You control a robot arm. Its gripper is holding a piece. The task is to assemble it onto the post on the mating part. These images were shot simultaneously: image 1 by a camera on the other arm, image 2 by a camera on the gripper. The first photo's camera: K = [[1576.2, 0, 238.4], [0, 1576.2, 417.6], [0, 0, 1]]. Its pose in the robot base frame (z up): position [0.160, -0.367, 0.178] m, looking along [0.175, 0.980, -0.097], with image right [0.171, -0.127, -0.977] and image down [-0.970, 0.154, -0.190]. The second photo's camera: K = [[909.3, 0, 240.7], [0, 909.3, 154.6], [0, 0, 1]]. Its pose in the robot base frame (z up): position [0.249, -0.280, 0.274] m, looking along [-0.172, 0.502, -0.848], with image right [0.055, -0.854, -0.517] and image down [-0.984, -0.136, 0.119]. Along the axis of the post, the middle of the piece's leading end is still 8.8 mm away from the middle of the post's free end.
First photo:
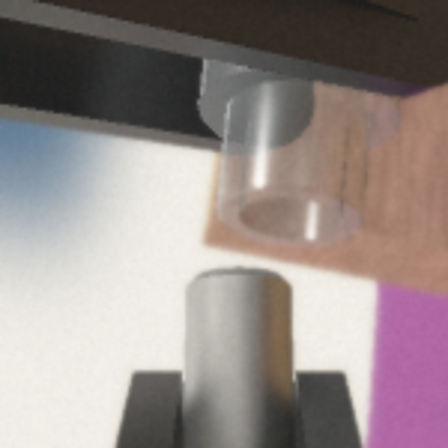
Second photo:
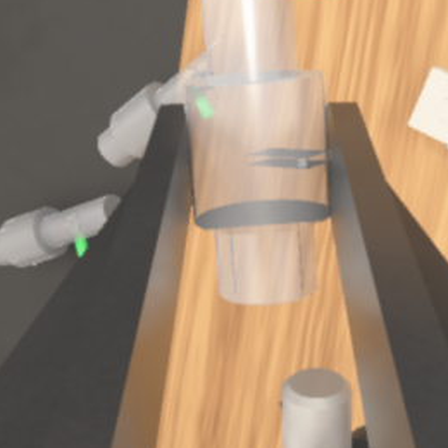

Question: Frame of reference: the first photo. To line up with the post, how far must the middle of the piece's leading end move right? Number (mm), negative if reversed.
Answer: -4.8

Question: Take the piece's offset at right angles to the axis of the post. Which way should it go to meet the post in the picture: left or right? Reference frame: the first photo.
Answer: Left

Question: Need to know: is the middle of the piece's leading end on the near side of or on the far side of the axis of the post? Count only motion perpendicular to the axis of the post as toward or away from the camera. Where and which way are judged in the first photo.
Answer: Far side

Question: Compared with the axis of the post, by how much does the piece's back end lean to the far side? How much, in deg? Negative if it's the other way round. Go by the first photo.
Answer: +7.2

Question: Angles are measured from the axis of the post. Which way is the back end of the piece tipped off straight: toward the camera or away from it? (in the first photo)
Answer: The back end is tipped away from the camera.
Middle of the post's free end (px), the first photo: (238, 277)
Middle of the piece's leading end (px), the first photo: (290, 219)
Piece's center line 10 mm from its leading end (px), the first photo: (298, 126)
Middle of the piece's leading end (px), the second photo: (268, 289)
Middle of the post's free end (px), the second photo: (316, 382)
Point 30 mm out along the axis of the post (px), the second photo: (314, 178)
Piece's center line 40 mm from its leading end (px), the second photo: (248, 14)
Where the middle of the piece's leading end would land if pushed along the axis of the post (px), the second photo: (270, 342)
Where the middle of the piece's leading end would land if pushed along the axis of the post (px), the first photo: (290, 306)
